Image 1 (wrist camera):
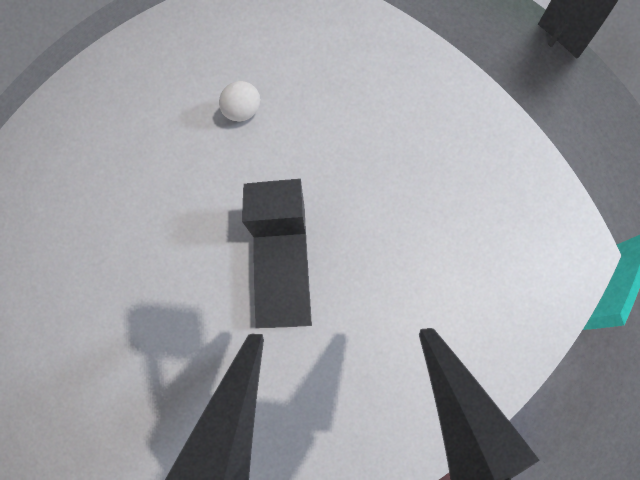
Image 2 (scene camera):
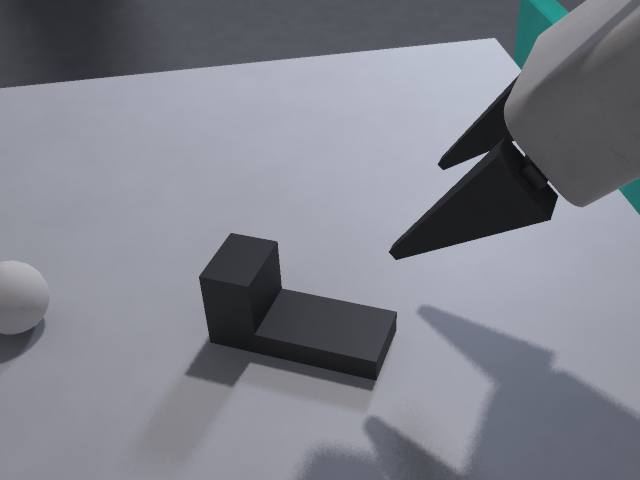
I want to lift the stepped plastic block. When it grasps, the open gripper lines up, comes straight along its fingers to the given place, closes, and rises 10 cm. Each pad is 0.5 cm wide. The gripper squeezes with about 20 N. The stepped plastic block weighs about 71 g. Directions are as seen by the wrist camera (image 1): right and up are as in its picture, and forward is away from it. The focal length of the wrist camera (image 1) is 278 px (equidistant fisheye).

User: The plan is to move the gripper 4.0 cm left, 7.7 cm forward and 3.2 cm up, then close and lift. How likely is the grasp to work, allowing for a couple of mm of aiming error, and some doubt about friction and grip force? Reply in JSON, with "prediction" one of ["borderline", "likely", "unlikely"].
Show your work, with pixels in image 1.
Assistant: Open fingertips: (230, 257) and (331, 256)
Their height above the table: 0.8 cm
Way in: clear.
The fingers overlap it by 1.0 cm from their tips.
Width at the pads: 3.8 cm
Once gripped, the pads press on it head-on.
Weight: about 71 g
Center of mass: (278, 241)
The pads can hold that.
Answer: {"prediction": "likely"}
